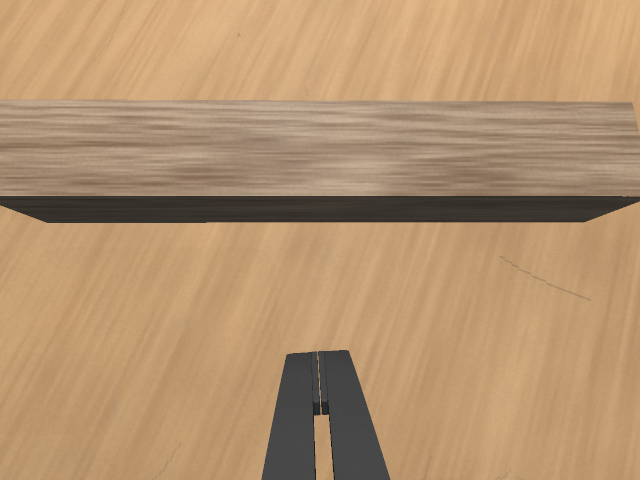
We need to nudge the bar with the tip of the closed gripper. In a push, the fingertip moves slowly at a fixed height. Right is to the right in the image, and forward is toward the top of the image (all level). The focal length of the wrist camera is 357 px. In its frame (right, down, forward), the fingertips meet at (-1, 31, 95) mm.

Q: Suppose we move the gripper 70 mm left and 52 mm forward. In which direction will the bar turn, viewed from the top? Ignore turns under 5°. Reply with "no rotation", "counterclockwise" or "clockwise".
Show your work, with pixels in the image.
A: The push goes from (317, 357) to (82, 172).
In the image, it goes mostly left.
The center of mass is at (317, 166). Projected to the push's height, it's at (317, 174).
The push's line passes below the center of mass.
Pushing left, below the center of mass, turns it clockwise.
Answer: clockwise

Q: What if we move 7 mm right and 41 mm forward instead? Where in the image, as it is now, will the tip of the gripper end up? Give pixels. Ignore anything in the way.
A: (343, 209)
